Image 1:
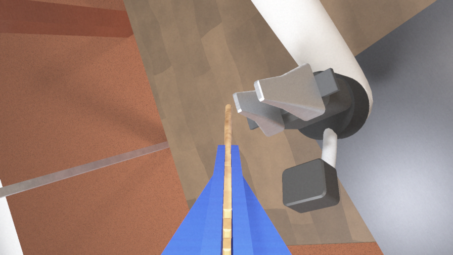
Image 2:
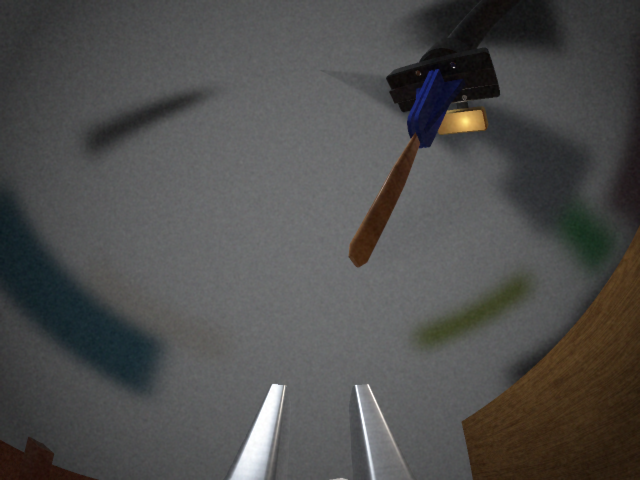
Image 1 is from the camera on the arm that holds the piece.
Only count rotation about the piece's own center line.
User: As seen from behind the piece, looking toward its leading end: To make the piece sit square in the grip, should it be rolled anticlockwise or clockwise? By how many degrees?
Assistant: 0°
